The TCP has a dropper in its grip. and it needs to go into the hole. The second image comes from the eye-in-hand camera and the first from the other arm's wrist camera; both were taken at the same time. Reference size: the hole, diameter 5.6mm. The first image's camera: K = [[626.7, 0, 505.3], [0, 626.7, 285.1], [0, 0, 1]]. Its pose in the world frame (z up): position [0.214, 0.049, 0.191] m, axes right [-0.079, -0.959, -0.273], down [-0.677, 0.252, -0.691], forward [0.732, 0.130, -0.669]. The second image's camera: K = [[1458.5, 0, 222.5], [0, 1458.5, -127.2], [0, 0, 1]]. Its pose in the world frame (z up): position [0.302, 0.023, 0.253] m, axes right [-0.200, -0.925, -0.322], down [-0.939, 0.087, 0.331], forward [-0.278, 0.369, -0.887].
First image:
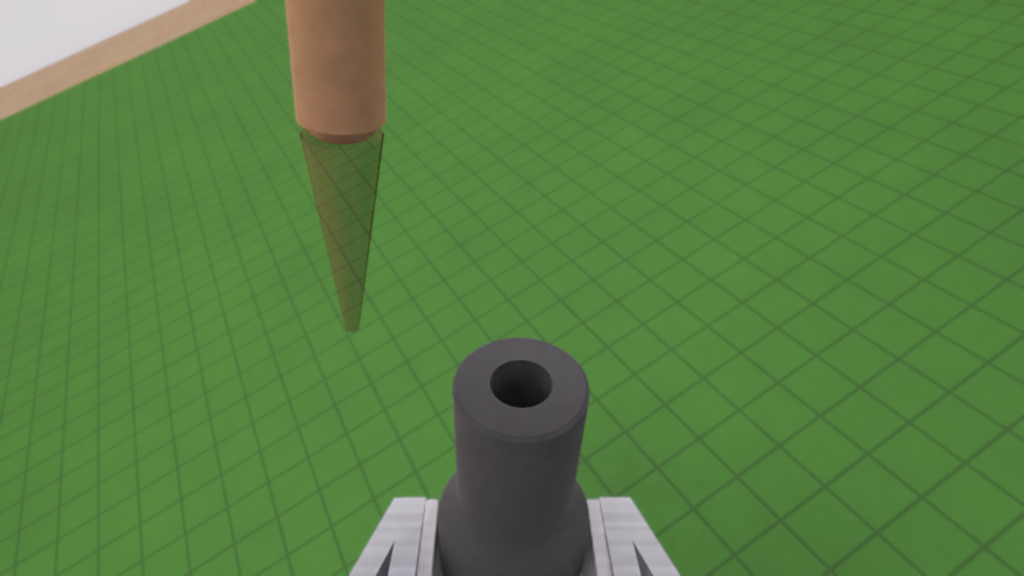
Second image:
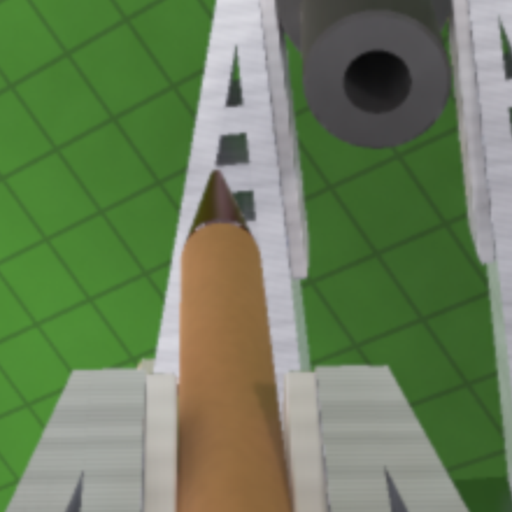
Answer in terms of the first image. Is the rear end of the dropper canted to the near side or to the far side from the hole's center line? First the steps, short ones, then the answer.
Tip at (352, 328)
20 mm back along its center line: (338, 61)
If it were straight, that would be at (304, 71)
The difference has a component of 12.3 px to the far side
At about 6.75 px/mm, that's 12.3 / 6.75 = 1.8 mm
Its rear end leans asin(1.8 / 20) = 5° that way, so its tip points to the near side
Answer: far side

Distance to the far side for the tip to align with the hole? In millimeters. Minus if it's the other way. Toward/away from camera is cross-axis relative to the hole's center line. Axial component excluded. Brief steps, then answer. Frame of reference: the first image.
The first image: tip at (352, 328), hole at (521, 383)
The second image: tip at (216, 176), hole at (377, 82)
Let g be the gap along the axis, d the offset away from the first image's camera, and s the offset to the right in the first image
s ≈ -13.6 mm
In the first image it looks 3.3 mm out along the axis: 0.66 g + 0.74 d + 0.14 s = 3.3
In the second image it looks 5.3 mm out along the axis: 0.38 g - 0.92 d - 0.06 s = 5.3
Solving: g = 9.1 mm, d = -1.1 mm
Answer: 1.1

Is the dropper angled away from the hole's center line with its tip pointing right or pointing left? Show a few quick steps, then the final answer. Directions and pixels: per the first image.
Tip at (352, 328)
20 mm back along its center line: (338, 61)
If it were straight, that would be at (304, 71)
The difference has a component of 30.9 px right
At about 17.79 px/mm, that's 30.9 / 17.79 = 1.7 mm
Its rear end leans asin(1.7 / 20) = 5° that way, so its tip points left
Answer: left
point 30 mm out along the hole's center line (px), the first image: (540, 43)
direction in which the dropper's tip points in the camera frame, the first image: [-0.10, 0.82, 0.56]
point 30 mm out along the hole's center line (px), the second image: (406, 265)
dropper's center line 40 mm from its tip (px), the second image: (230, 447)
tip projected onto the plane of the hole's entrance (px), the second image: (221, 127)
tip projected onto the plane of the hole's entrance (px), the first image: (366, 404)

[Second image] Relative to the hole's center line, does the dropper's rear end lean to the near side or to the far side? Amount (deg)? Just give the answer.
near side, 6°
